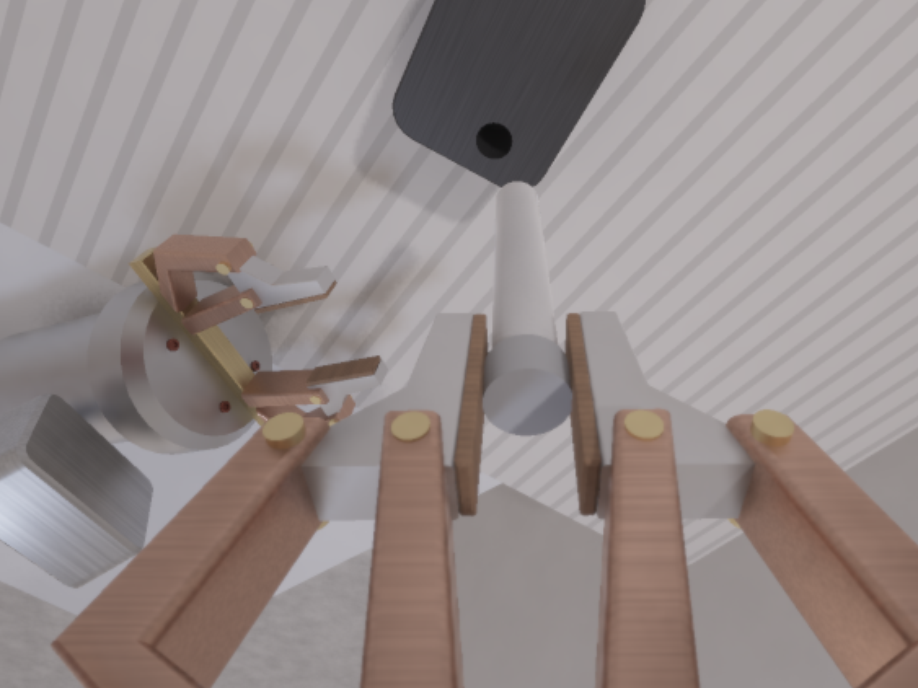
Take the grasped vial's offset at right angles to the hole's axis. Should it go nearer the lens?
Yes
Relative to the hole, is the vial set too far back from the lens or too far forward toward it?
Too far back from the lens, 2.4 mm.
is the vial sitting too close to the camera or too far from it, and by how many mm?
too far from the camera, 2.4 mm
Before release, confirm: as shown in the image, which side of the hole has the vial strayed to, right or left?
Right
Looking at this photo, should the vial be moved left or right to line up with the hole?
It should be moved left.
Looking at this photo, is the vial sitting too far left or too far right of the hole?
It's sitting too far right.
